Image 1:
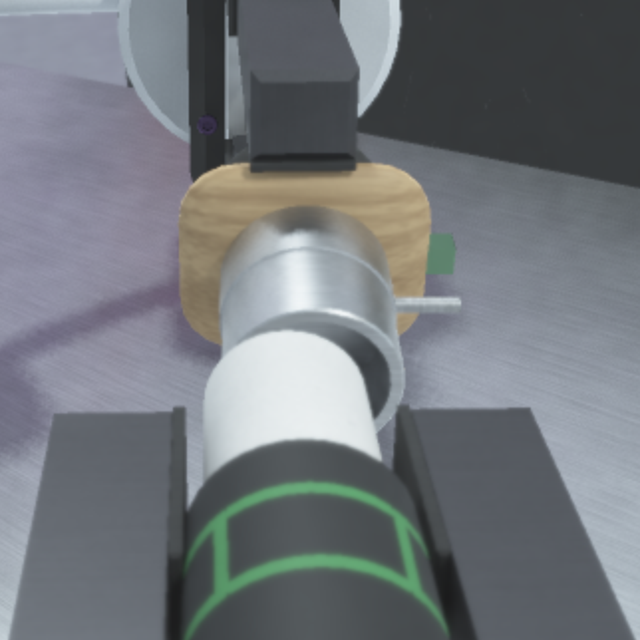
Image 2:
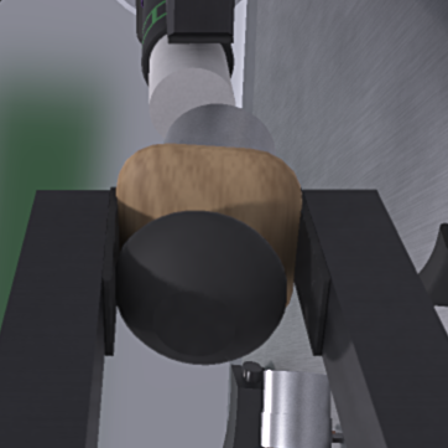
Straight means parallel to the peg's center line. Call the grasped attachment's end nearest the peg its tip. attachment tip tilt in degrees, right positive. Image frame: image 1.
-2

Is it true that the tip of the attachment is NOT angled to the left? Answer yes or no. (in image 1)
no

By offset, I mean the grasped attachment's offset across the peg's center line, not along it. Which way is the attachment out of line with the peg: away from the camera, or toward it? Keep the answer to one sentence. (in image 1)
It is out of line away from the camera.

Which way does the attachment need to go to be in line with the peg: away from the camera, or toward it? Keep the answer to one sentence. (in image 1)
It needs to go toward the camera.

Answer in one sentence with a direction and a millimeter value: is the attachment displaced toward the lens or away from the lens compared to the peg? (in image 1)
It is displaced 6 mm away from the lens.

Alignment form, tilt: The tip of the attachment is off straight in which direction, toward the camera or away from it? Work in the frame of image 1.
The tip is off straight by 8° away from the camera.

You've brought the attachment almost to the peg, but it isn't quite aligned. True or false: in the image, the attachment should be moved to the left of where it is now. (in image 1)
True
